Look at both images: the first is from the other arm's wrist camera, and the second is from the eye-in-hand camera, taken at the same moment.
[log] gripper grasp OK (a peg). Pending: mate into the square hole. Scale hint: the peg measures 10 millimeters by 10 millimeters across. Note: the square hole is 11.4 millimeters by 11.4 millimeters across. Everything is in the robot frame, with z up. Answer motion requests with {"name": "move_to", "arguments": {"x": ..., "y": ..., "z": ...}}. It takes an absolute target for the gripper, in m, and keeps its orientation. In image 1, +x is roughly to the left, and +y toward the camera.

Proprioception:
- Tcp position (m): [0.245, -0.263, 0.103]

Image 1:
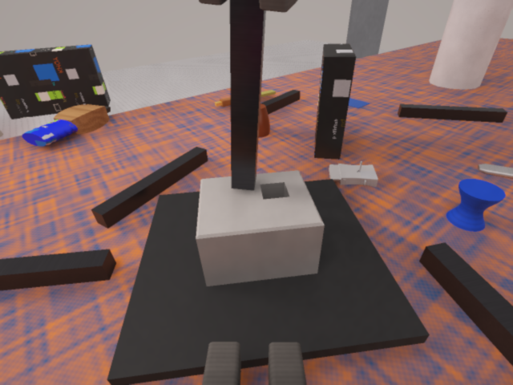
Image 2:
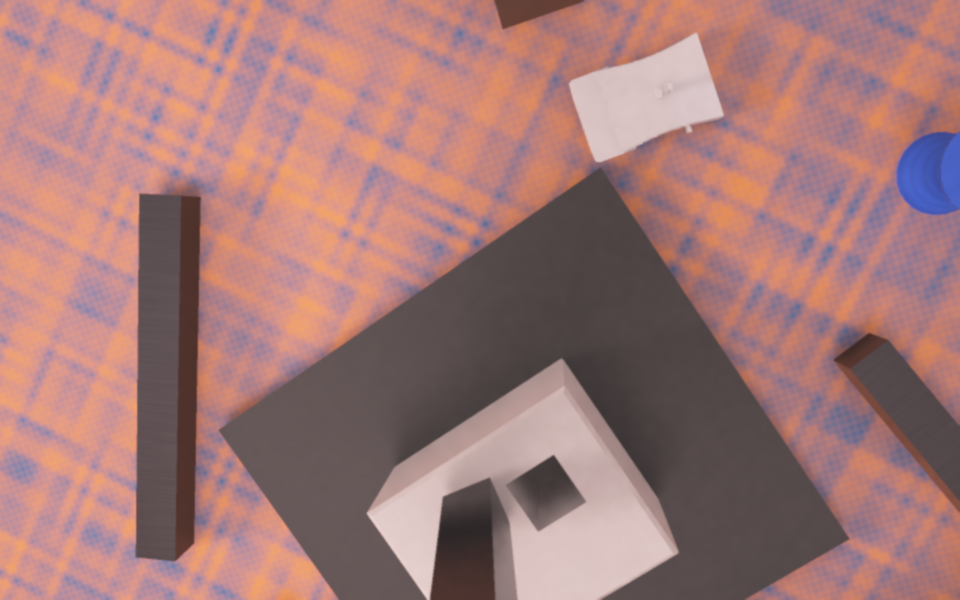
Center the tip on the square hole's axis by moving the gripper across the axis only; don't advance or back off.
{"name": "move_to", "arguments": {"x": 0.232, "y": -0.258, "z": 0.103}}
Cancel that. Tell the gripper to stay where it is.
{"name": "move_to", "arguments": {"x": 0.245, "y": -0.263, "z": 0.103}}
